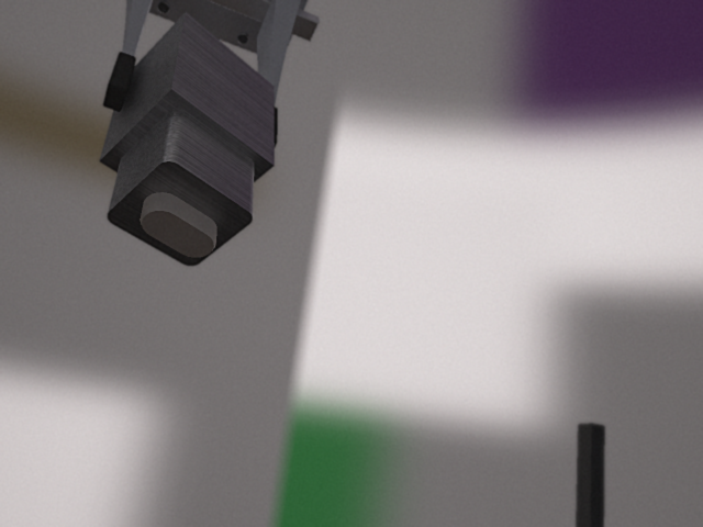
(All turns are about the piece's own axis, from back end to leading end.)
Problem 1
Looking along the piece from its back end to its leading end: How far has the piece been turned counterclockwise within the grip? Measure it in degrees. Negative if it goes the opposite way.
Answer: 22
